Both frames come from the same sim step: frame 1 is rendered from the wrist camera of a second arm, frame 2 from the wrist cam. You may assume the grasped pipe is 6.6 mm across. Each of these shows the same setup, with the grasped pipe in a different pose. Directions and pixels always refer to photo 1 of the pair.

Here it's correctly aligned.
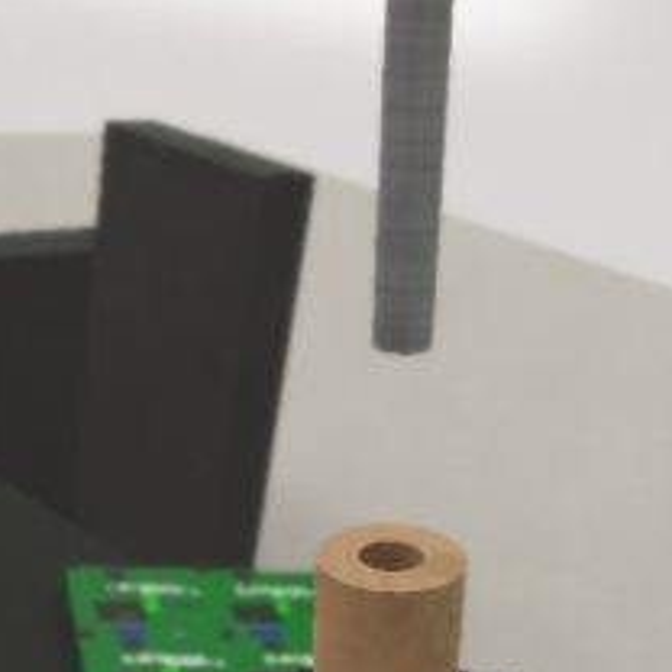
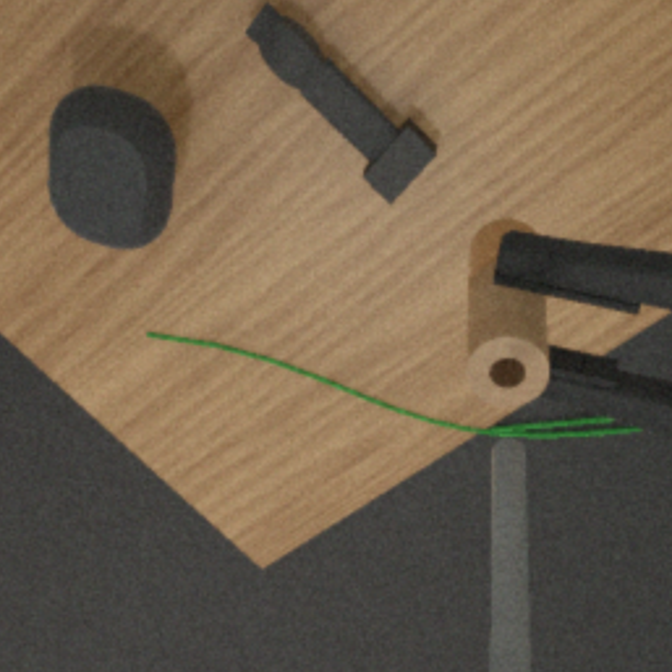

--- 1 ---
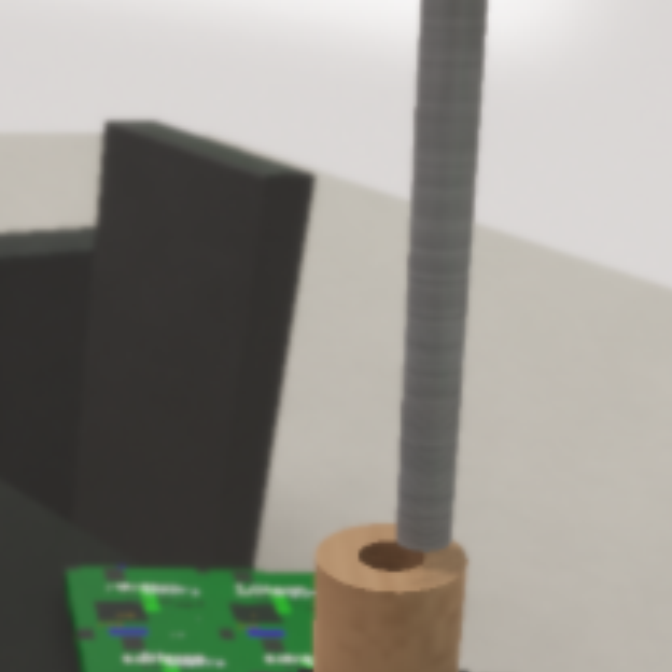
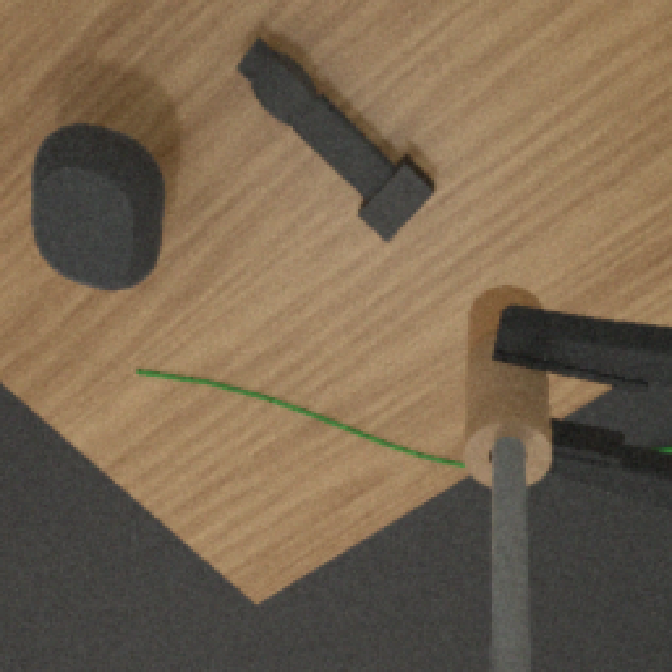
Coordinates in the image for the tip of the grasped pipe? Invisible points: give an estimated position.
(423, 539)
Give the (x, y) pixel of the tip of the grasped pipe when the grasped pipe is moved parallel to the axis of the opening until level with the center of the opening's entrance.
(422, 554)
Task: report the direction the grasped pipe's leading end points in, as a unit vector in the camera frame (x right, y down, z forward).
[-0.01, 0.86, 0.50]

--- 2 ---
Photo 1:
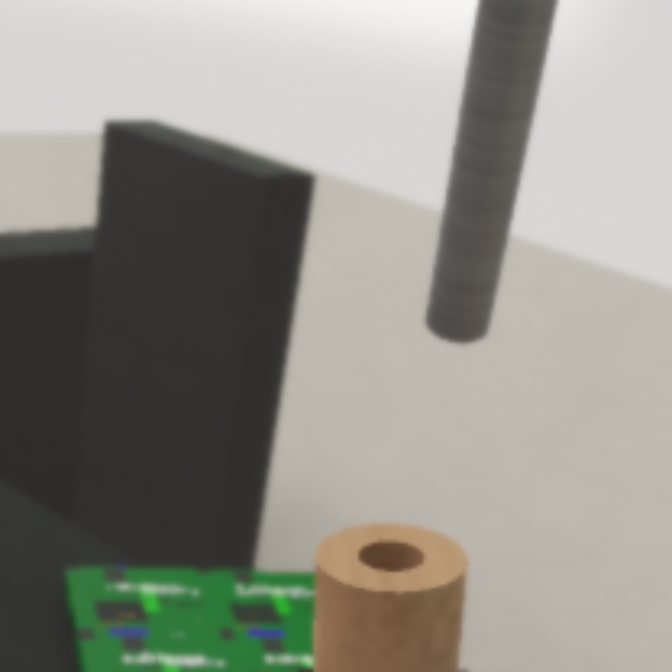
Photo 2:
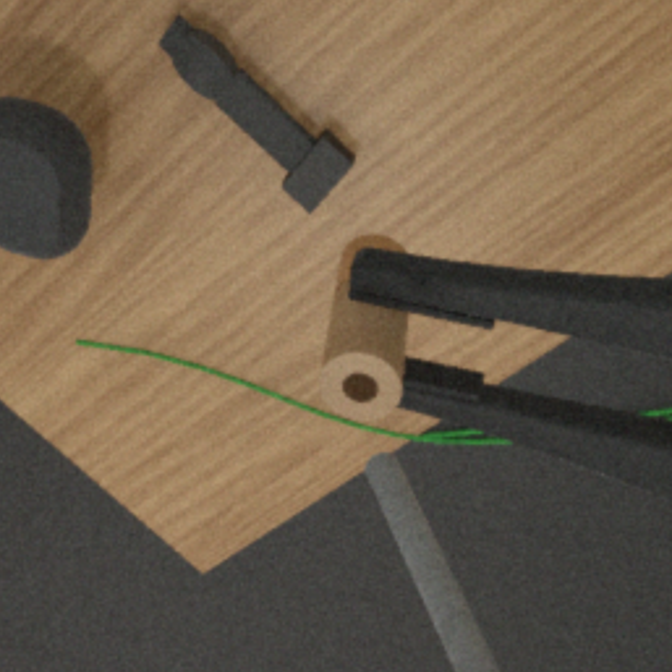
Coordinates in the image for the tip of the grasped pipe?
(457, 322)
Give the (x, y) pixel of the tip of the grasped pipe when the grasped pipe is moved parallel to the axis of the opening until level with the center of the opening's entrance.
(438, 581)
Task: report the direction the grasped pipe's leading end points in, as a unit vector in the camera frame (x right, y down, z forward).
[-0.07, 0.63, 0.78]

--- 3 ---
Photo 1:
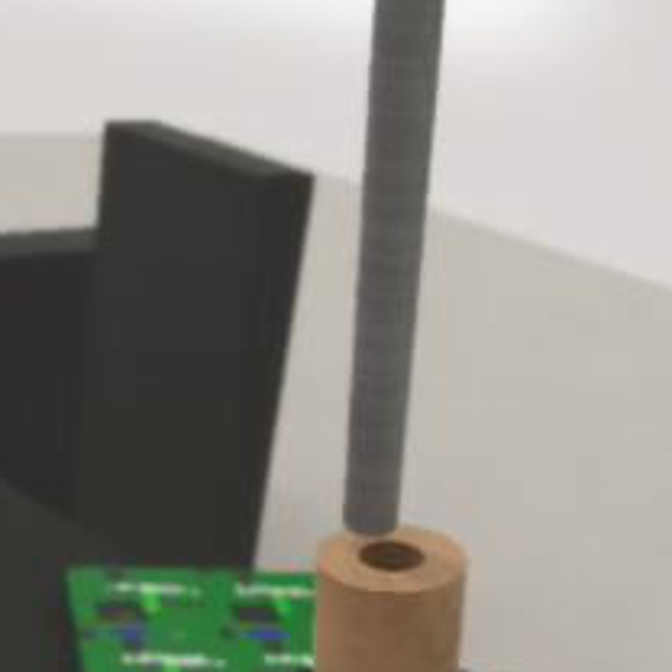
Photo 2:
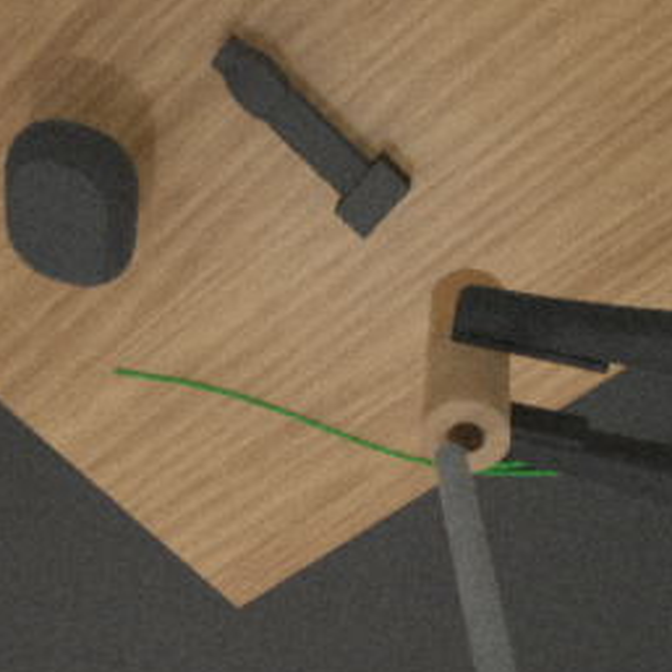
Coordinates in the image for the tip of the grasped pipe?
(370, 520)
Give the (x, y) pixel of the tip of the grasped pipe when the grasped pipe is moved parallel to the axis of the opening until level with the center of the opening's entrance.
(369, 545)
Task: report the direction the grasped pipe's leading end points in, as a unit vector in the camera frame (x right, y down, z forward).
[-0.04, 0.77, 0.64]

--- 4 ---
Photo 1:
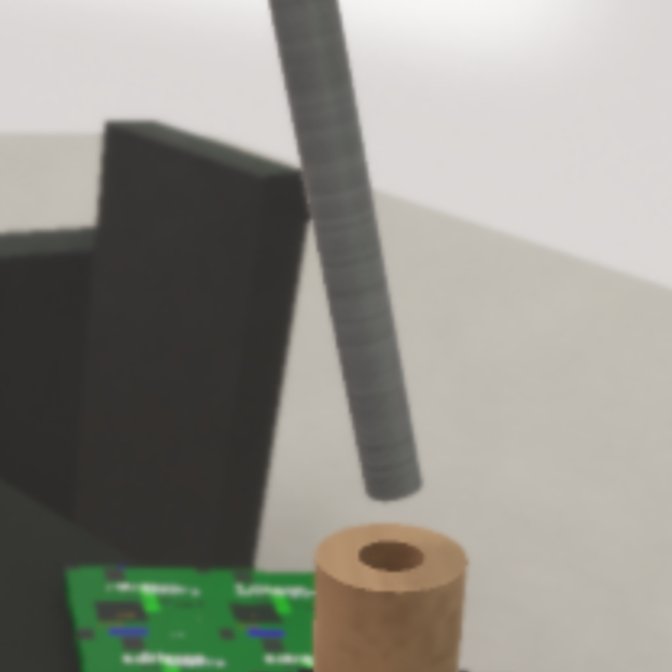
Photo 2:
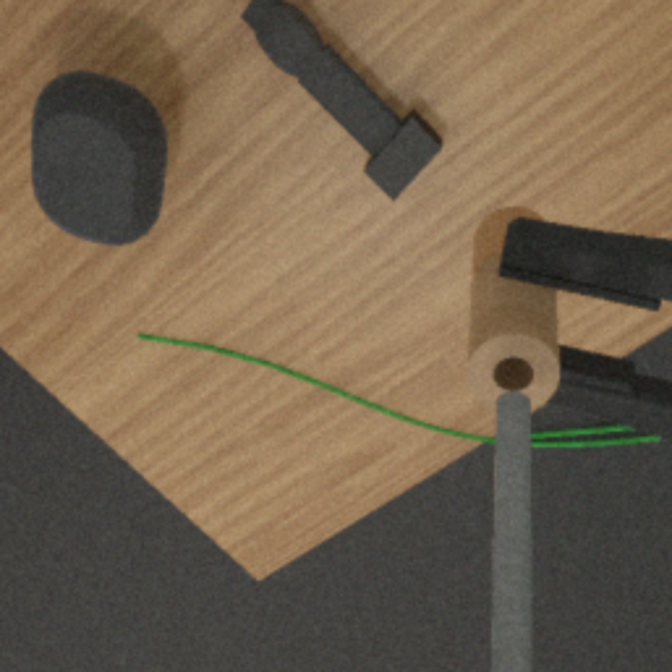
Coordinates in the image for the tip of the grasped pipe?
(394, 487)
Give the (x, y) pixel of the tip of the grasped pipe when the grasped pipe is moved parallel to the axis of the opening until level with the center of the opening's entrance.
(390, 556)
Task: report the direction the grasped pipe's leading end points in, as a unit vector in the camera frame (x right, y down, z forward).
[0.20, 0.83, 0.52]

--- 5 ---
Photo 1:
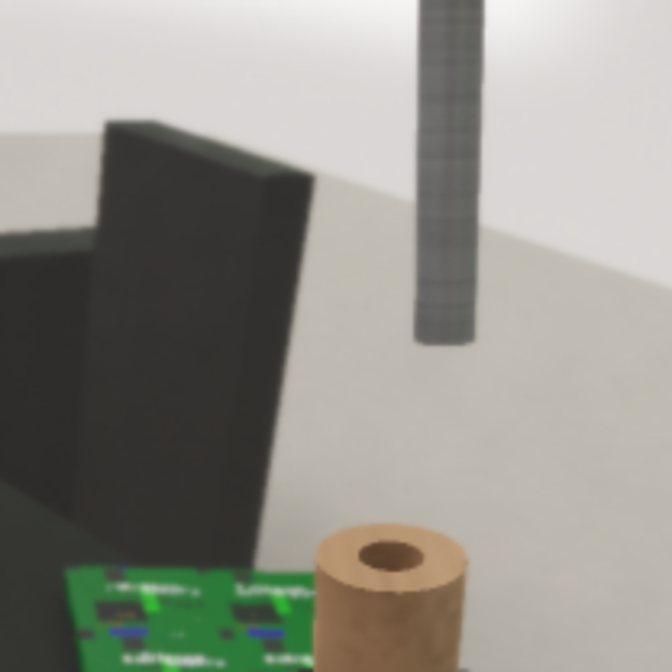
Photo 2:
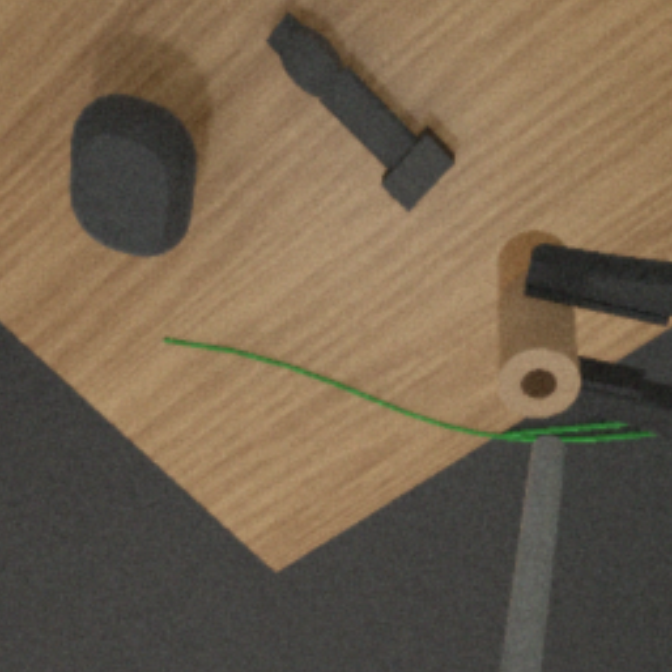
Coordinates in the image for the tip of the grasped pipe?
(445, 340)
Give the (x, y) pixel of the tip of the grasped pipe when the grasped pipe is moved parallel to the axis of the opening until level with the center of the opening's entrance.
(430, 558)
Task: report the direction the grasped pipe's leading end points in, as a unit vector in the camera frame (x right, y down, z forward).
[0.02, 0.92, 0.40]
